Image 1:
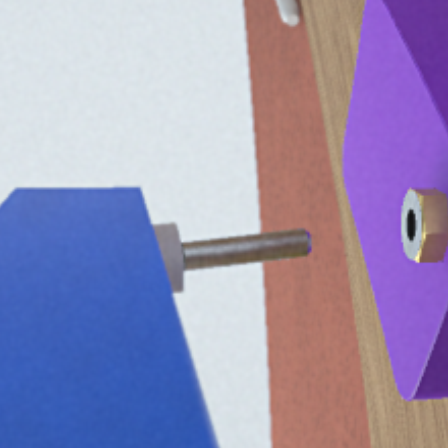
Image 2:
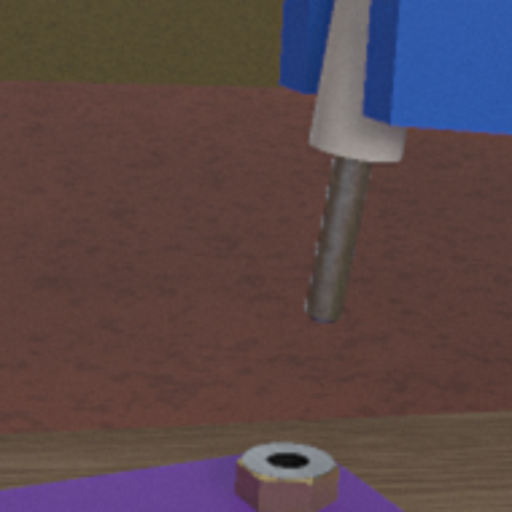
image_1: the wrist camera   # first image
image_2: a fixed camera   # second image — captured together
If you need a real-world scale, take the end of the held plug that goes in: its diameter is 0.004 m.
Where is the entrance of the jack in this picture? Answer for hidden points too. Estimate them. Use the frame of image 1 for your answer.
[411, 225]
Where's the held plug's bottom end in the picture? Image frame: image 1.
[308, 241]
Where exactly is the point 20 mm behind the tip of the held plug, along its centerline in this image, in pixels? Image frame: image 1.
[164, 258]
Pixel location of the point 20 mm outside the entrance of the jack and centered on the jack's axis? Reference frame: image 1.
[274, 227]
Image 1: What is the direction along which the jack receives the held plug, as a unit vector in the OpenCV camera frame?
[1.00, 0.00, -0.02]
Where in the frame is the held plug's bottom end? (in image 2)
[322, 319]
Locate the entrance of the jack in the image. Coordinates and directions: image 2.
[288, 460]
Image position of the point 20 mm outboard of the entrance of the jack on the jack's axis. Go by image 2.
[298, 281]
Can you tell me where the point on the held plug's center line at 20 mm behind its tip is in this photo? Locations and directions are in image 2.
[359, 130]
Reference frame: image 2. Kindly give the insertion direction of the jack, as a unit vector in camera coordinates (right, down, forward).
[-0.04, 0.89, 0.45]
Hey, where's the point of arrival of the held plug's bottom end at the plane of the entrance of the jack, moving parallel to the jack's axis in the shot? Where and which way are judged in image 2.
[313, 457]
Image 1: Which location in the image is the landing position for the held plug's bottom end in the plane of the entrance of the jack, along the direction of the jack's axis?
[416, 239]
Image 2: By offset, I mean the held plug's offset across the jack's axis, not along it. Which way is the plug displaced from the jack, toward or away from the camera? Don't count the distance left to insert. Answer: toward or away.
away
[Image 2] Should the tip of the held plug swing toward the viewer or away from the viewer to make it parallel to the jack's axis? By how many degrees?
away, 3 degrees
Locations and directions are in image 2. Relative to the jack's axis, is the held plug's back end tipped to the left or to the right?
right
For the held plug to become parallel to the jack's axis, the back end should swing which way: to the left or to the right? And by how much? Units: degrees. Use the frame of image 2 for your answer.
left, 7 degrees
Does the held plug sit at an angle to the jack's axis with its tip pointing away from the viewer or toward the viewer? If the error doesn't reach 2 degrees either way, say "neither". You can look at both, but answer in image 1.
away
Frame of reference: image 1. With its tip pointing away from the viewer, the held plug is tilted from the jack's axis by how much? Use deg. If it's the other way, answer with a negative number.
5
